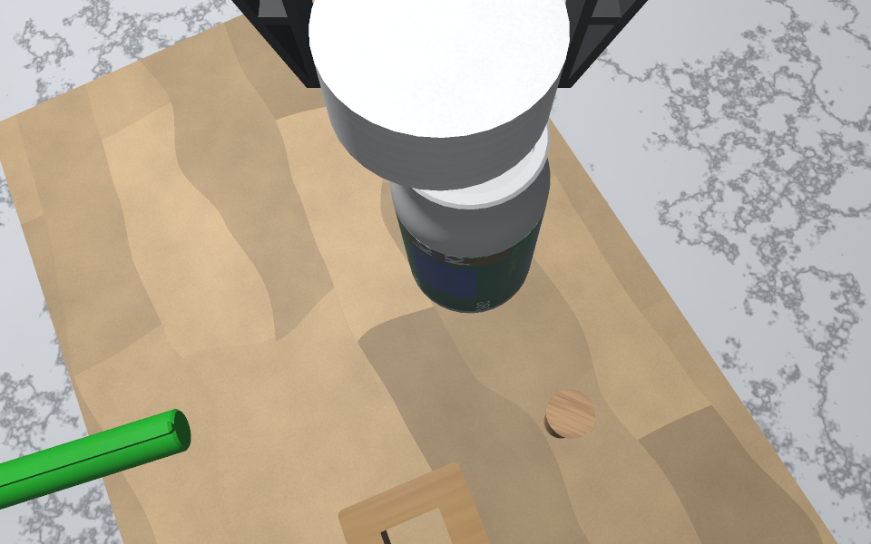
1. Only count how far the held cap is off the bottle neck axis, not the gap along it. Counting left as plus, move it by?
-8 mm

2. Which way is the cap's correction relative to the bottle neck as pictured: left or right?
Right

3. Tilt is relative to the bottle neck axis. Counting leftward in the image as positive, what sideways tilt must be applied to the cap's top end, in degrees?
2.9°

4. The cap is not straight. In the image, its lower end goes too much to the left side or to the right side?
left

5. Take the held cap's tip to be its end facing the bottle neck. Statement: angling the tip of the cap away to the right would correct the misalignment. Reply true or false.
true

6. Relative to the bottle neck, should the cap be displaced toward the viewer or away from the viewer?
Away from the viewer

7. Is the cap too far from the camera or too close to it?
Too close to the camera, by 13 mm.
